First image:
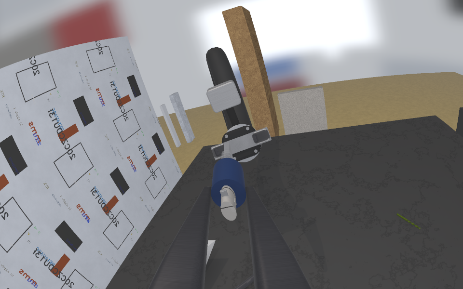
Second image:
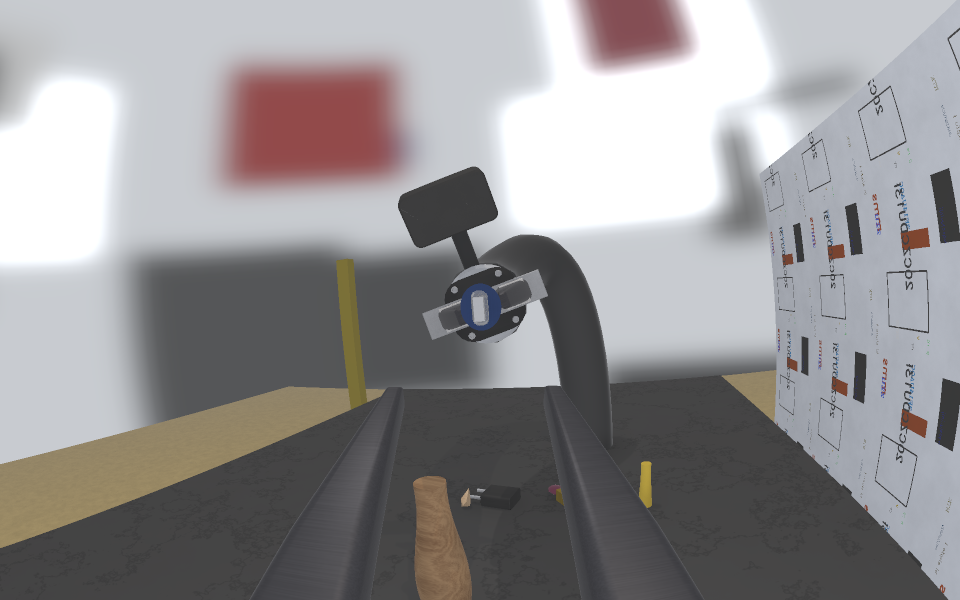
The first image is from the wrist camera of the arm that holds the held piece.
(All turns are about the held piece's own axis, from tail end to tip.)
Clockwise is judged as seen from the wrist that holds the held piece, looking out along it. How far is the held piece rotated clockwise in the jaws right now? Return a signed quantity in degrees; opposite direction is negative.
-15.9
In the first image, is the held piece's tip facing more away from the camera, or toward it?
Away
